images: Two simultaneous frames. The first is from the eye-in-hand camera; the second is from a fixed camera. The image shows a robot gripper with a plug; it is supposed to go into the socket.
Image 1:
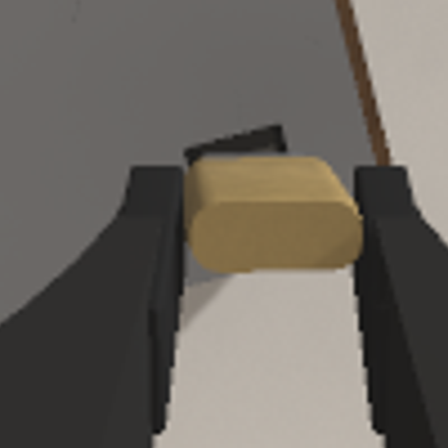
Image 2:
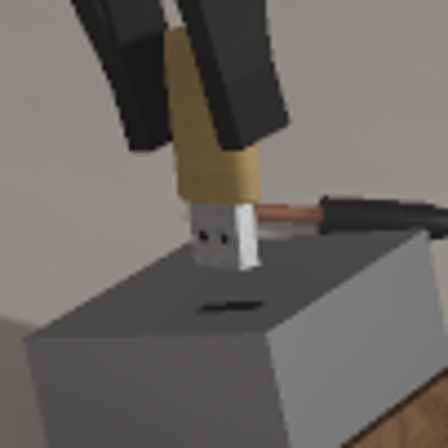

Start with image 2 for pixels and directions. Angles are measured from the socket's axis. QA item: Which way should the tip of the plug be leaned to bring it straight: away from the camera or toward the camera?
The tip should be leaned 2° away from the camera.
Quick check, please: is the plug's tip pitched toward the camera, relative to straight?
Yes
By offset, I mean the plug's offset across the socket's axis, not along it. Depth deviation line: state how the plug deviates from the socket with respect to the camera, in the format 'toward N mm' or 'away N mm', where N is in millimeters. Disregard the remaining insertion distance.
toward 1.6 mm
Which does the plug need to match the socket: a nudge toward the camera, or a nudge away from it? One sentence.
It needs a nudge away from the camera.
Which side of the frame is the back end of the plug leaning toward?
Right
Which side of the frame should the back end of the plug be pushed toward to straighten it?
Left
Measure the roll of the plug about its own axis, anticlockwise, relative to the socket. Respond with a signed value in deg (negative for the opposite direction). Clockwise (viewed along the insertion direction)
-15
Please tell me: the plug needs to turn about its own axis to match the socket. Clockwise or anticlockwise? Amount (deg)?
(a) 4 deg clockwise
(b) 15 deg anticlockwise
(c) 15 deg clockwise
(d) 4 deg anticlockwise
b
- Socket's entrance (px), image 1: (237, 155)
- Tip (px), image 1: (252, 173)
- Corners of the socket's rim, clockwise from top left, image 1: (182, 148), (280, 122), (291, 161), (193, 186)
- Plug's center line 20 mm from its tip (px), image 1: (262, 199)
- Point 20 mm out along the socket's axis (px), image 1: (238, 197)
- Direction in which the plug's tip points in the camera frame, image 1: [-0.06, -0.17, 0.98]
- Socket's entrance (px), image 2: (229, 307)
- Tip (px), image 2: (226, 266)
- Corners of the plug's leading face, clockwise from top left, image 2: (194, 266), (212, 260), (259, 266), (241, 271)
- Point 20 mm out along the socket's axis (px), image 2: (207, 201)
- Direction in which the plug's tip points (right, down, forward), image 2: [0.15, 0.96, 0.22]
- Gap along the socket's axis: 8.0 mm
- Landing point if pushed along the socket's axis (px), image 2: (235, 308)
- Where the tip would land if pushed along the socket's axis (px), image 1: (251, 157)
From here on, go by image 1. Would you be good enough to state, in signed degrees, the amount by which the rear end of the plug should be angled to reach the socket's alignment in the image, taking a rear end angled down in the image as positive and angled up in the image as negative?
+6°
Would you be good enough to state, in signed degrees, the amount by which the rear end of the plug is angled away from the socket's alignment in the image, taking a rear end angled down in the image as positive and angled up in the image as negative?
-6°
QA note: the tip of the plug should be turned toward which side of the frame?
Right
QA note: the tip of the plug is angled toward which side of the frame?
Left
